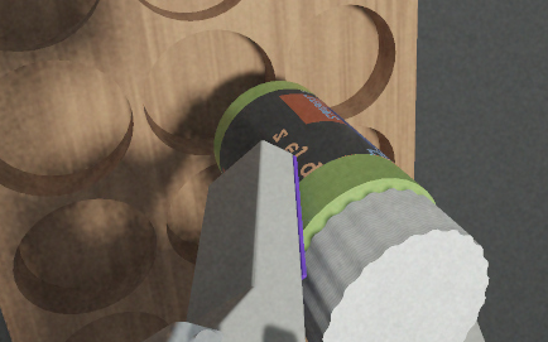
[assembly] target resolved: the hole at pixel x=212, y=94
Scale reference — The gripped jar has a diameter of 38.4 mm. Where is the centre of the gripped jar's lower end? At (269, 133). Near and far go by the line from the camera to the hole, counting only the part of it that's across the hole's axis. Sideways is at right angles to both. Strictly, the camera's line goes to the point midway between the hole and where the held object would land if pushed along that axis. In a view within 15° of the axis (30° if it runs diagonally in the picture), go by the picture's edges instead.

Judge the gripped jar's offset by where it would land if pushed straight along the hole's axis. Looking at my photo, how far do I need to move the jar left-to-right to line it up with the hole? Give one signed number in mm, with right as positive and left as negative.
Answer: -8.6 mm
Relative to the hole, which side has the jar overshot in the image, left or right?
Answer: Right
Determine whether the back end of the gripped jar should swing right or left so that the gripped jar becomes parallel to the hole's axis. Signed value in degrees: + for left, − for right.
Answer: 1
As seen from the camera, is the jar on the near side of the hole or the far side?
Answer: far
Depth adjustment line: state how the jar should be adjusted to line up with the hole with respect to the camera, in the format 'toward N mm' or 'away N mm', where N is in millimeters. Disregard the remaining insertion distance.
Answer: toward 18.3 mm
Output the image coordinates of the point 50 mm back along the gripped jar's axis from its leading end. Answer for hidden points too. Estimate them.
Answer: (353, 242)
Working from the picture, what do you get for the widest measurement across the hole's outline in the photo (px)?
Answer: 137 px
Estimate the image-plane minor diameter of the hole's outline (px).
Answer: 120 px
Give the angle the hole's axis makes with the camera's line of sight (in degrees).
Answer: 28°
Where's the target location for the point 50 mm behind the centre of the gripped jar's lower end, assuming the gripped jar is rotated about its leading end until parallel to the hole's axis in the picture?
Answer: (348, 245)
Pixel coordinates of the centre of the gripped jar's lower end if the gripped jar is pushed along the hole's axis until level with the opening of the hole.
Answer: (260, 120)
